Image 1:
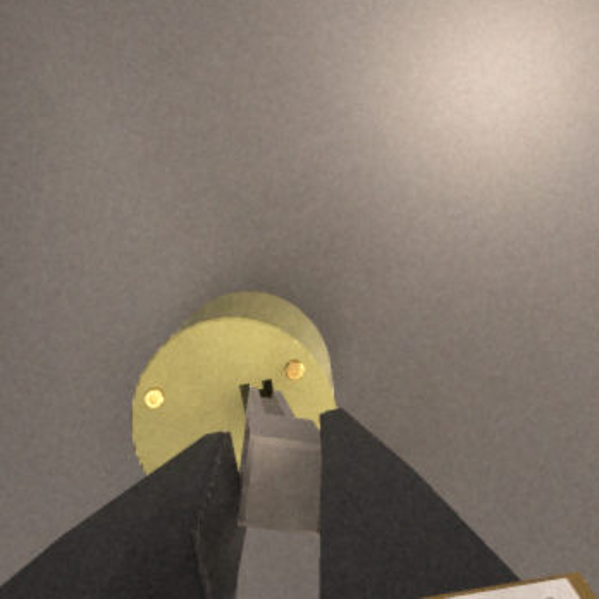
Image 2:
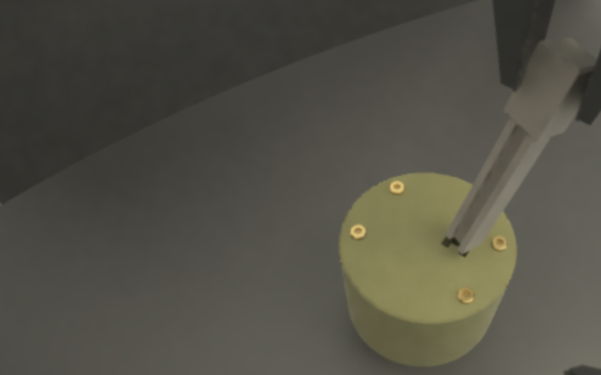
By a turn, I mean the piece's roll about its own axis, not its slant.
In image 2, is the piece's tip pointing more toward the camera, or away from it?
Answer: away
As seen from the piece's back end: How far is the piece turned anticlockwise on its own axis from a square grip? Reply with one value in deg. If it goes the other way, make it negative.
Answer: -19
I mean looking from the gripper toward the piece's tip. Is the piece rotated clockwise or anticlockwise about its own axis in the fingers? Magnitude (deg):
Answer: clockwise, 19°
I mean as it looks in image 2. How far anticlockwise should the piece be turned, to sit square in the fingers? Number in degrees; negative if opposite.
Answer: 19
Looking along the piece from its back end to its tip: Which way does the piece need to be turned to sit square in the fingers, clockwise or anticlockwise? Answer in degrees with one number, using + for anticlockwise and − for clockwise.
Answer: 19
